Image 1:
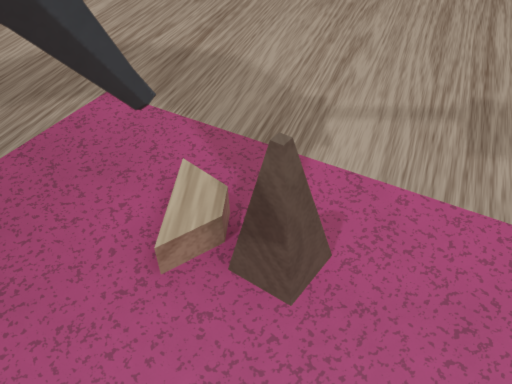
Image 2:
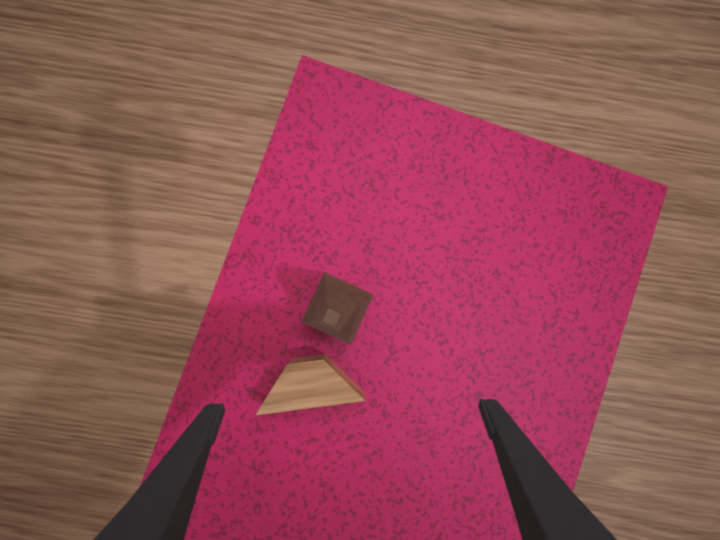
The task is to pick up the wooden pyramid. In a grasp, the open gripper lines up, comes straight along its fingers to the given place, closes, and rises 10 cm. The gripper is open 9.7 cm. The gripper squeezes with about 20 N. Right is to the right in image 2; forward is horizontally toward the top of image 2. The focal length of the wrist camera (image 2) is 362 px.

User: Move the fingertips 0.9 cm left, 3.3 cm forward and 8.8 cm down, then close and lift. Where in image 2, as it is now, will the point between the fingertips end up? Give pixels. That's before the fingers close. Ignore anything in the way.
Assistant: (337, 306)

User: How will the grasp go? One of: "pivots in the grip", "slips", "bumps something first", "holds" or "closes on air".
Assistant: holds

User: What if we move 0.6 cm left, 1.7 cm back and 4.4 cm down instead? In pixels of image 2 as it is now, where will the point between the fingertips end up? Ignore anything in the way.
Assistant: (341, 409)

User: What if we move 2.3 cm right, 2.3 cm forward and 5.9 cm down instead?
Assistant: (394, 326)

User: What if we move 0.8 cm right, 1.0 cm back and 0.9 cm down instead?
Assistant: (372, 422)

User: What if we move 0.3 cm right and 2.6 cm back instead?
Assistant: (360, 473)

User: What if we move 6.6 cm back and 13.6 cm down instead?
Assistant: (352, 435)

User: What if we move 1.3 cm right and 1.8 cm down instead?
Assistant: (383, 390)

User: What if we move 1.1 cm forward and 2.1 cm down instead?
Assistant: (352, 363)
